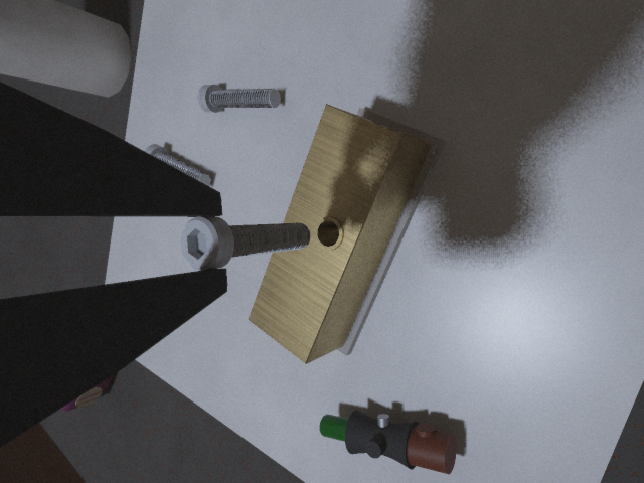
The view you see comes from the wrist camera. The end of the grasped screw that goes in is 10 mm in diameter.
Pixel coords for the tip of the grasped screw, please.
(300, 235)
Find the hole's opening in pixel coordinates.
(328, 233)
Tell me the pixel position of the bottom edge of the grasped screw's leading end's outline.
(301, 248)
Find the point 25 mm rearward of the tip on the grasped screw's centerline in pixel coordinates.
(256, 239)
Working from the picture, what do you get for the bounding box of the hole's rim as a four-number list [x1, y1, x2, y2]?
[317, 220, 339, 246]
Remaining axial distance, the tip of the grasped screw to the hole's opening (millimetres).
19.7 mm
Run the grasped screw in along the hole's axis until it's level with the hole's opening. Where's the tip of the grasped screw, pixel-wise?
(328, 233)
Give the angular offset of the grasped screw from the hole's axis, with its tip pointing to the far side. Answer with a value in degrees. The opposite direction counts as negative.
0
